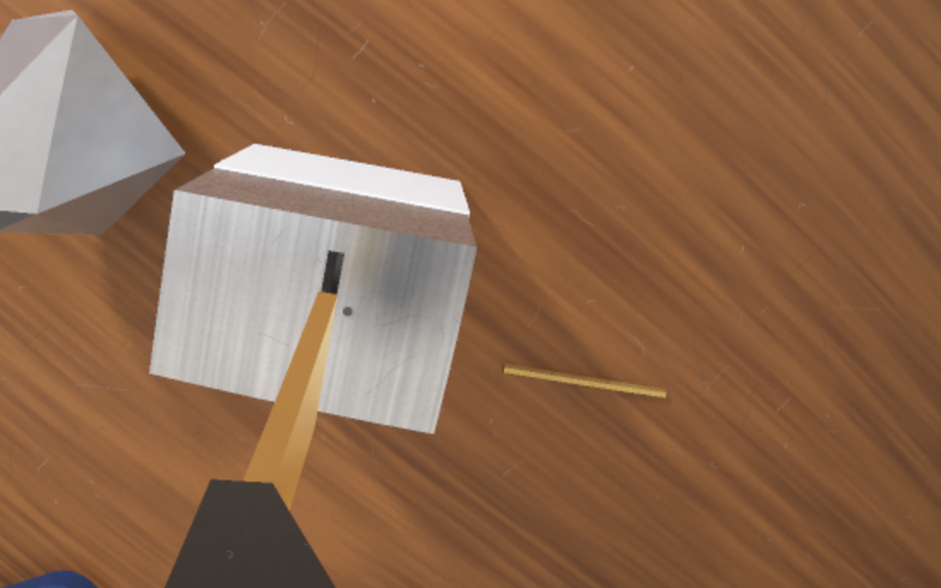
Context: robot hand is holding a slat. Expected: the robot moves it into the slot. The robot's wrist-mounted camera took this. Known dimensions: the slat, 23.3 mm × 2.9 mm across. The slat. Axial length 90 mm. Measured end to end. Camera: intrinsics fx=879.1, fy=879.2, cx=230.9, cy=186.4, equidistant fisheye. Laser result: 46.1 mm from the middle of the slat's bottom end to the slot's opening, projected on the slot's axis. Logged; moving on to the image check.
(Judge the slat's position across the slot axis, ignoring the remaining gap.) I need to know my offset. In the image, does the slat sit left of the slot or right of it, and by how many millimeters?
Right of it, 1.8 mm

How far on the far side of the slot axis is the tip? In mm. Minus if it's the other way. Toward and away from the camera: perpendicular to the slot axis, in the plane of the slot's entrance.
-5.5

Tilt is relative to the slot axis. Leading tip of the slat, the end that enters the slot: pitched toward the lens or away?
Toward the lens

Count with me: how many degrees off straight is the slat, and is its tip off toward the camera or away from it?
6 degrees, toward the camera.
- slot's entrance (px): [326, 306]
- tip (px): [316, 361]
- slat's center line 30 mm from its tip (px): [281, 464]
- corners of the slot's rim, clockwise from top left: [328, 250], [344, 253], [324, 361], [308, 358]
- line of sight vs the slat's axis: 27 deg
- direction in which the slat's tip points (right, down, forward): [0.23, -0.25, 0.94]
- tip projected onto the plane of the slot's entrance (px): [343, 285]
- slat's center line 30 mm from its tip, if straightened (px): [287, 443]
